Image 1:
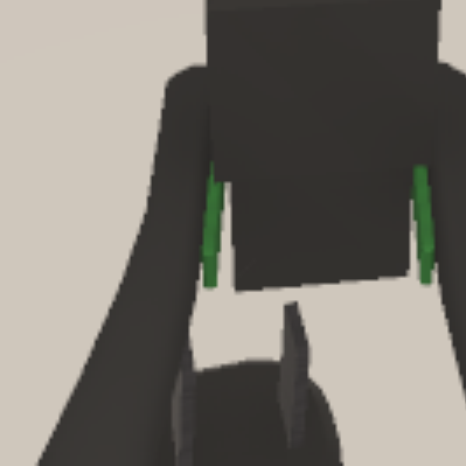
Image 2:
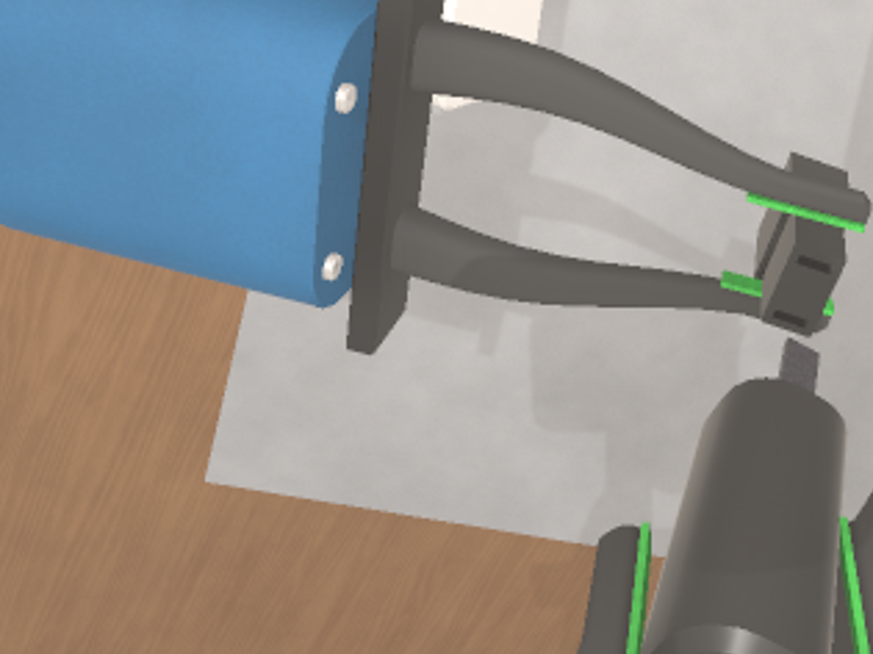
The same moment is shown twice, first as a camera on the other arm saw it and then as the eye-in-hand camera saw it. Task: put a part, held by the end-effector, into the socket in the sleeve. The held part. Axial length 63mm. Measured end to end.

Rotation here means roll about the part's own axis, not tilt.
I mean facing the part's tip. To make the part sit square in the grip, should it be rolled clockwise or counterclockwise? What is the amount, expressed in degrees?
Clockwise, 30 degrees
